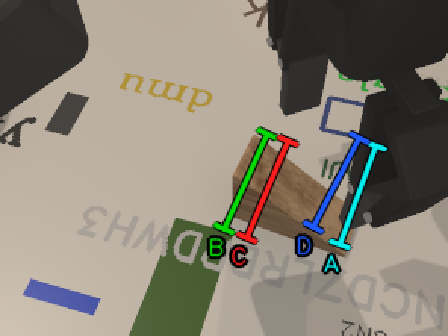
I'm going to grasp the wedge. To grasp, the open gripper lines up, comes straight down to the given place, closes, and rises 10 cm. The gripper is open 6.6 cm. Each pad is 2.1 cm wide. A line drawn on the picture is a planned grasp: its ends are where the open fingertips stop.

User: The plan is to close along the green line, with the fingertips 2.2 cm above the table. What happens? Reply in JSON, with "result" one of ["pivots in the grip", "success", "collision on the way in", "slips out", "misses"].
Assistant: {"result": "success"}
